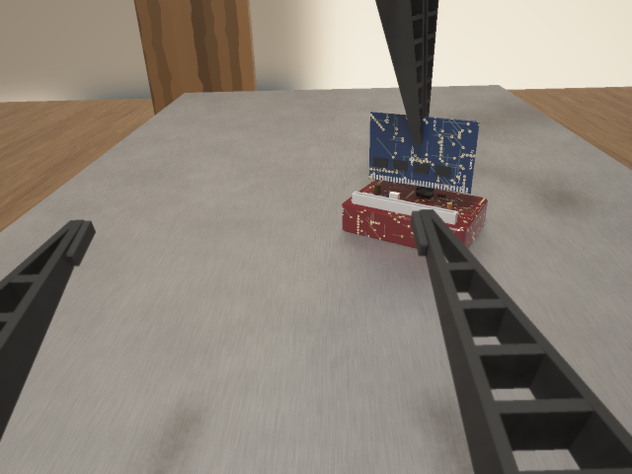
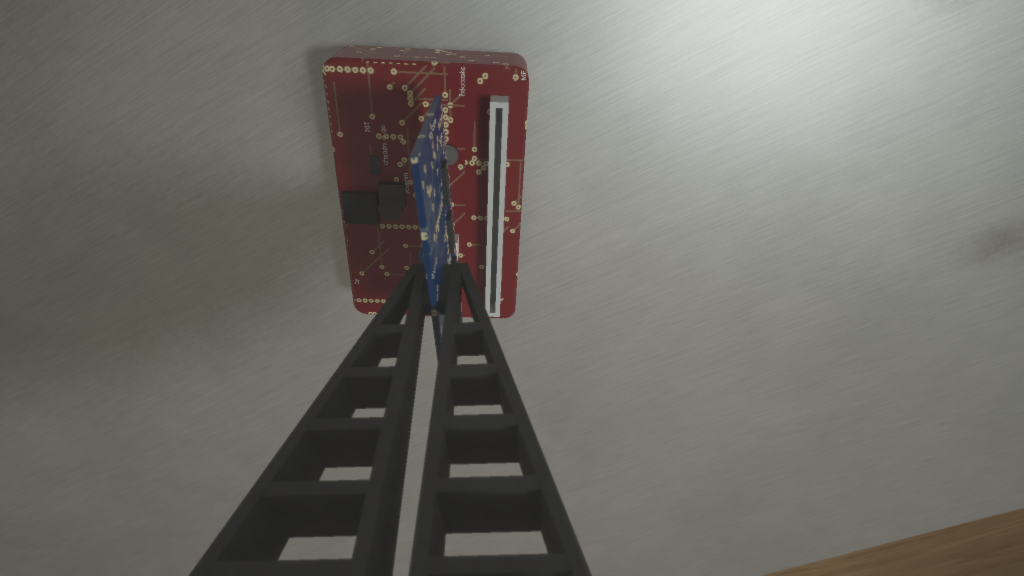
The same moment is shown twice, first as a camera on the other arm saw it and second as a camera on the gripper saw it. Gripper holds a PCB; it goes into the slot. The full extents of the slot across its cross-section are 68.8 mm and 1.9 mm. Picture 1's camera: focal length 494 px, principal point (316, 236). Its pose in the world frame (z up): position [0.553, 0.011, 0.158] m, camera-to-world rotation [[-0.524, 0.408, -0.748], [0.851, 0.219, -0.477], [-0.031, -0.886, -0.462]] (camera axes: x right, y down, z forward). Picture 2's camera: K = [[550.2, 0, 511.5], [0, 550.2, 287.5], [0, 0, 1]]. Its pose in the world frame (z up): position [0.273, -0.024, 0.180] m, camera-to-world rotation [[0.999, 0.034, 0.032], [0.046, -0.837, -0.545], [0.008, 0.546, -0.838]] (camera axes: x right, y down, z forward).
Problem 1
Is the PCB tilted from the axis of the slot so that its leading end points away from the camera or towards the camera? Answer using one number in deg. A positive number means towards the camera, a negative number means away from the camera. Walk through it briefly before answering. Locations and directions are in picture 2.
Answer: If it were straight, the PCB would be seen about 26° from end-on
It's seen about 26° from end-on
Its tail end leans 26 - 26 = 0°
Final answer: 0

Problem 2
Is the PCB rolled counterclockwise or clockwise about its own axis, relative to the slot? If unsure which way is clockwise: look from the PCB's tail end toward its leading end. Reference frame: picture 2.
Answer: counterclockwise

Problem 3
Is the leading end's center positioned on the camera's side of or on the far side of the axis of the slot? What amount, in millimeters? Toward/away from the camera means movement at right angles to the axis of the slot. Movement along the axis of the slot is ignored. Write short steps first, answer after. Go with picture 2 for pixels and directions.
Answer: Picture 2: leading end at (450, 216), slot at (495, 221)
Picture 1: leading end at (417, 185), slot at (402, 202)
Let g be the gap along the axis, d the offset away from picture 2's camera, and s the offset to the right in picture 2
s ≈ -13.5 mm
In picture 2 it looks -1.0 mm out along the axis: 0.44 g + 0.89 d + 0.08 s = -1.0
In picture 1 it looks 11.2 mm out along the axis: 0.92 g + 0.18 d - 0.35 s = 11.2
Solving: g = 7.8 mm, d = -3.8 mm
Final answer: 3.8 mm to the camera's side
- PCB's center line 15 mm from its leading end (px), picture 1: (419, 164)
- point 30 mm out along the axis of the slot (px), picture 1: (404, 158)
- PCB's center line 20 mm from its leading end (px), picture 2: (444, 250)
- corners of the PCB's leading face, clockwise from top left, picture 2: (435, 100), (441, 100), (462, 309), (457, 309)
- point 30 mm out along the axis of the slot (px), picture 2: (493, 273)
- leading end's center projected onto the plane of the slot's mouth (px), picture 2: (452, 205)
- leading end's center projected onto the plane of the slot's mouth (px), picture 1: (417, 196)

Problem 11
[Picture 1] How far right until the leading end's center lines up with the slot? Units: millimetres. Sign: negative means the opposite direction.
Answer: -9.2
